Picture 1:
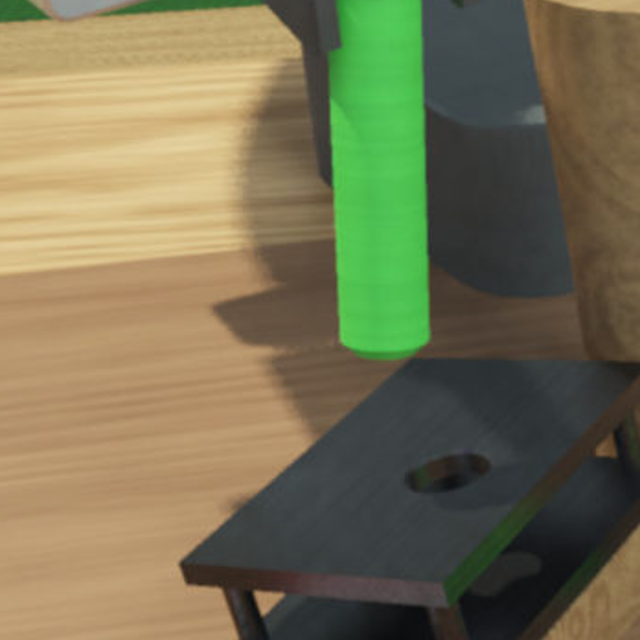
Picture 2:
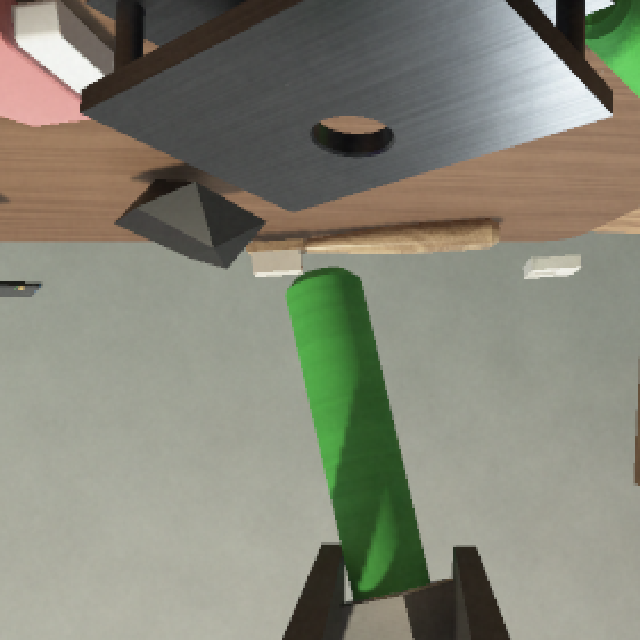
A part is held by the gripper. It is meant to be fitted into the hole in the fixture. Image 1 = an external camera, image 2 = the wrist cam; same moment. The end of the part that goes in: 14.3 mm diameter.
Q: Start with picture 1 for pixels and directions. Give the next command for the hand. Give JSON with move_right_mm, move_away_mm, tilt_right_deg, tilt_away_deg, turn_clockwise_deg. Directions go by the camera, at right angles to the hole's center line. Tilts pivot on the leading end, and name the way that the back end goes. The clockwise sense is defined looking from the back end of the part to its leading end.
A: {"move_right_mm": 4.6, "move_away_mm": 3.9, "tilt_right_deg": -13, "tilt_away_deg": -4, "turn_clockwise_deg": 0}
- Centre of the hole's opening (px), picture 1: [447, 470]
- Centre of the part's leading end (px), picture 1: [385, 350]
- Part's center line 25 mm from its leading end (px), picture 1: [380, 198]
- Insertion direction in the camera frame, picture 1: [0.20, 0.84, 0.50]
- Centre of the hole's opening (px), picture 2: [352, 137]
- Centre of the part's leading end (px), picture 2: [321, 278]
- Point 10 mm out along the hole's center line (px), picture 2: [351, 190]
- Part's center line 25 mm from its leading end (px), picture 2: [350, 408]
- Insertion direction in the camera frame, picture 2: [0.02, -1.00, 0.07]
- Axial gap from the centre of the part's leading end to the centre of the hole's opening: 26 mm
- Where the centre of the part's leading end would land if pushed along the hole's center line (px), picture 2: [324, 143]
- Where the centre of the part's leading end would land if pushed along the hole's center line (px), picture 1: [424, 487]
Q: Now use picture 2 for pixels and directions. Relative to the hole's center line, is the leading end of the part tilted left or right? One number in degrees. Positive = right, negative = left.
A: -13.9
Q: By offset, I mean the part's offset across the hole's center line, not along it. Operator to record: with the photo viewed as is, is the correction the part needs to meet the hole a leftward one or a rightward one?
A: Rightward
